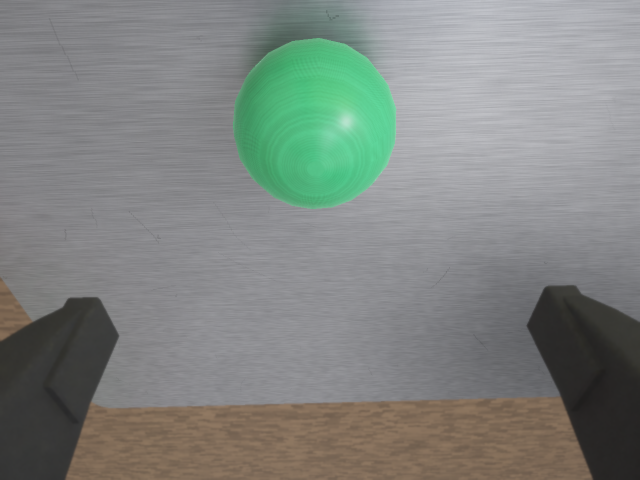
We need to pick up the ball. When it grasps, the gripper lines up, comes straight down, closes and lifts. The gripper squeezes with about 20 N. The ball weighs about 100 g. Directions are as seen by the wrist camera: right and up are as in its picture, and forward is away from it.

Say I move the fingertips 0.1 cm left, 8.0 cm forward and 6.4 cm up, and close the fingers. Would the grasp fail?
No.

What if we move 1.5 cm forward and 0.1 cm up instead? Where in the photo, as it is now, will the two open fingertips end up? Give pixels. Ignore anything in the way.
(139, 302) and (505, 293)

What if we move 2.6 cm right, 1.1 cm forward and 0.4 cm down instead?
(232, 323) and (612, 313)

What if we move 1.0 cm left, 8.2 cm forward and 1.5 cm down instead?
(182, 316) and (412, 311)

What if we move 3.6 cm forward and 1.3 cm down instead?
(167, 337) and (476, 329)

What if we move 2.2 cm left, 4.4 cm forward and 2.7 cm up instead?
(109, 213) and (400, 206)

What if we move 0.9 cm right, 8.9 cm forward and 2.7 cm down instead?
(230, 340) and (450, 335)

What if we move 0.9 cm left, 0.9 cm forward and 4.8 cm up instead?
(93, 120) and (481, 110)

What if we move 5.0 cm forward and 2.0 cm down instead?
(182, 346) and (461, 339)
